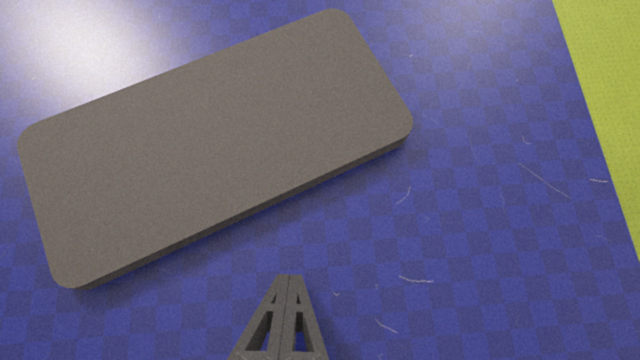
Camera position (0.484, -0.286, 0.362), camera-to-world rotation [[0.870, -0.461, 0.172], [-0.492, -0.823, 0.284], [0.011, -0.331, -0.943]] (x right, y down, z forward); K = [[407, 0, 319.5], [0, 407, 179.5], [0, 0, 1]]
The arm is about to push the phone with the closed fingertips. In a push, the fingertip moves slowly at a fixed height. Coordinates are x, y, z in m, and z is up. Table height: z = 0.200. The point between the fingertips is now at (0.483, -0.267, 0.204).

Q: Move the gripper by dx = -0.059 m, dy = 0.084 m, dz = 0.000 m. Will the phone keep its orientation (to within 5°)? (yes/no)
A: no

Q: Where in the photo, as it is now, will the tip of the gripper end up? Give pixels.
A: (66, 170)

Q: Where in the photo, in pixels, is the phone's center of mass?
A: (220, 135)
